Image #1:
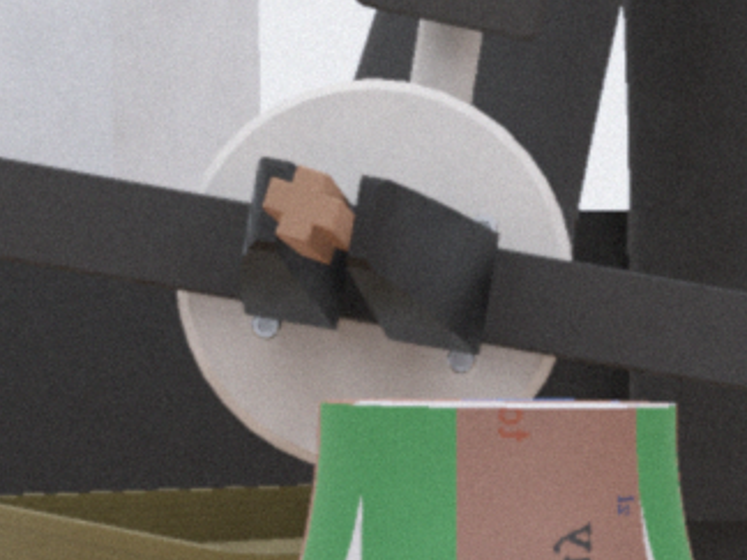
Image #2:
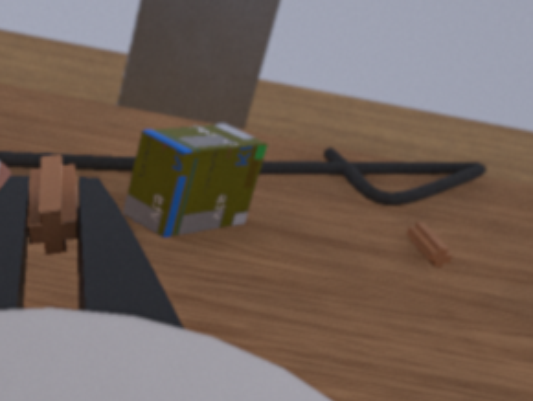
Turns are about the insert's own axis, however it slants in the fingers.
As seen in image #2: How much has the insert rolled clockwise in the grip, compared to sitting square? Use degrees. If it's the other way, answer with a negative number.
-9

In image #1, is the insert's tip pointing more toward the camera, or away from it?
toward

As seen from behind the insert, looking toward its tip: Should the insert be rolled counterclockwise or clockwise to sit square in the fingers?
clockwise

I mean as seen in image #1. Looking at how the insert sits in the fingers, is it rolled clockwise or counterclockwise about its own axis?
clockwise

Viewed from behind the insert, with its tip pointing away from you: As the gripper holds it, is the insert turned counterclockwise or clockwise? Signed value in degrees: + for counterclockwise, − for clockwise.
9
